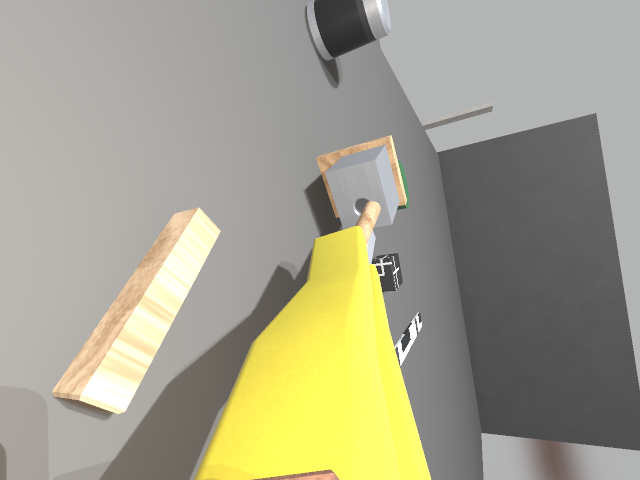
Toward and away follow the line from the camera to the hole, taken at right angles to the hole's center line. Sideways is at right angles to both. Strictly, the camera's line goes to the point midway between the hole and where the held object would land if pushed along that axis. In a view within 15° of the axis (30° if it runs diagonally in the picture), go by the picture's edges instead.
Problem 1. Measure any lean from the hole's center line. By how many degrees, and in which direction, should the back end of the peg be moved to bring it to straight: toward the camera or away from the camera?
8°, toward the camera
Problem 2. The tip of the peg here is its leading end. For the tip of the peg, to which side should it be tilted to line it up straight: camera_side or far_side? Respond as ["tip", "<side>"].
["tip", "far_side"]
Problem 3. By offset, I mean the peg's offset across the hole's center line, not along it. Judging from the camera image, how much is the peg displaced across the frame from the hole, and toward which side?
4.6 mm toward the right
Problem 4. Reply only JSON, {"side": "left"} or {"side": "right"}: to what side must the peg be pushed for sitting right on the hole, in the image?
{"side": "left"}
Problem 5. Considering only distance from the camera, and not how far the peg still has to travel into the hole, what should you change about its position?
Move it farther from the camera
